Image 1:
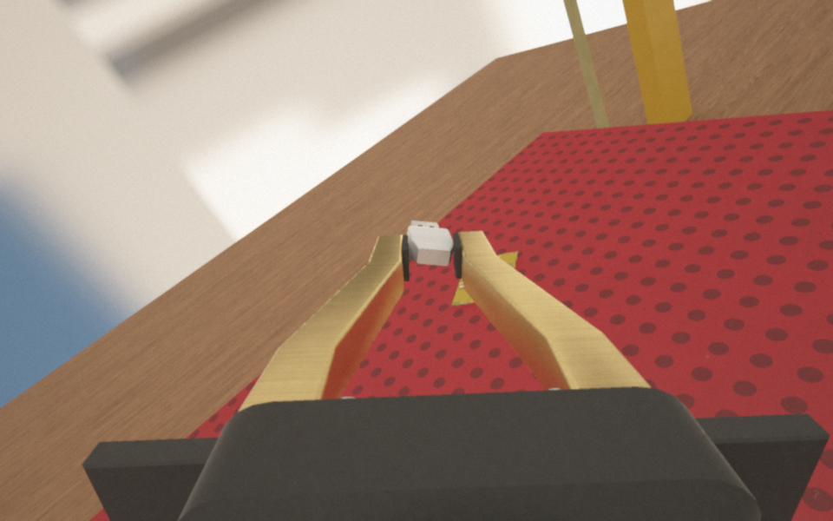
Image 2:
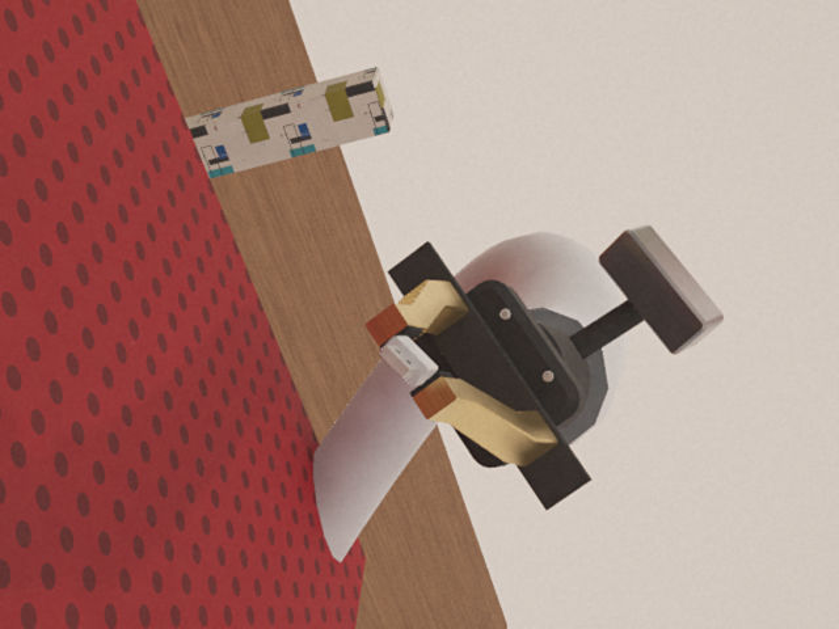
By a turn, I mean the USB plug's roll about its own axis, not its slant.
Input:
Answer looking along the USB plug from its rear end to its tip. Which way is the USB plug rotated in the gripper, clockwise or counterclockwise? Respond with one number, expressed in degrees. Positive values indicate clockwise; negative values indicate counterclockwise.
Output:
11
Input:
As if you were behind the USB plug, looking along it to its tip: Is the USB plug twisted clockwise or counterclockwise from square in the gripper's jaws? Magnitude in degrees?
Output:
Clockwise, 11°
